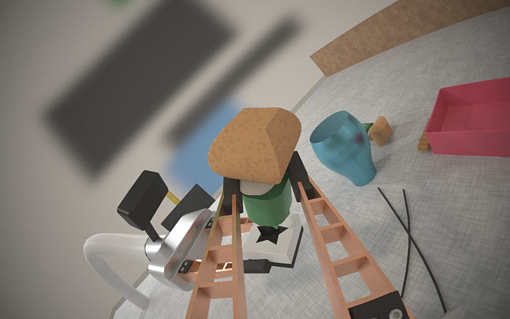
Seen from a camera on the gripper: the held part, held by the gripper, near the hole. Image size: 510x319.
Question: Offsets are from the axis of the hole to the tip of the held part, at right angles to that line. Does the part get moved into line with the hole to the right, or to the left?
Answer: left
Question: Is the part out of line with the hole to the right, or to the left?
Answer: right
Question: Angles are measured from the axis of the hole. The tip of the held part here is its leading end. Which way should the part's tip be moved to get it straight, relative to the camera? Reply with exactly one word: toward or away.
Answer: toward
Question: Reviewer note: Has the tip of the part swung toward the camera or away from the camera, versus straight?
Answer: The tip has swung 7° away from the camera.
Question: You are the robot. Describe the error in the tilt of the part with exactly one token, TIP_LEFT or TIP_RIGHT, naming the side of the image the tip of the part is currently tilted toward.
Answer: TIP_LEFT
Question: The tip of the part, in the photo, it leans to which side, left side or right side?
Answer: left
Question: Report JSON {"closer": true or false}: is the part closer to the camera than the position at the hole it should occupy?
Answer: {"closer": true}
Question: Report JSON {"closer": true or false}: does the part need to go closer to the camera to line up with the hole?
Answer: {"closer": false}
